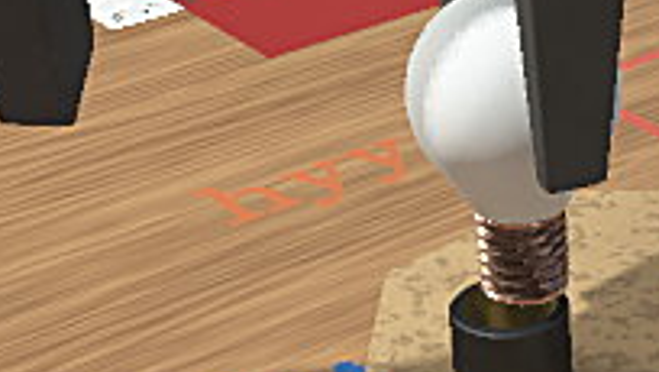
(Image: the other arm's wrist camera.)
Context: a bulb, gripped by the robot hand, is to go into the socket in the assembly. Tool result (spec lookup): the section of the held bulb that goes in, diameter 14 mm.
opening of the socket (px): (508,304)
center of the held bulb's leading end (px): (525,285)
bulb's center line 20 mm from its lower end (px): (518,167)
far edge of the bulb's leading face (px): (524,265)
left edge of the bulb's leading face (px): (482,288)
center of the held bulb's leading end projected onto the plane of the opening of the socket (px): (526,300)
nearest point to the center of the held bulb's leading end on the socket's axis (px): (508,289)
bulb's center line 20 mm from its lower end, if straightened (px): (518,168)
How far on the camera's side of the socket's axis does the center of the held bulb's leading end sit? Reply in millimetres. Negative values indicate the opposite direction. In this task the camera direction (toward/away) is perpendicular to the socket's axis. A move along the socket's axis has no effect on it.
-1
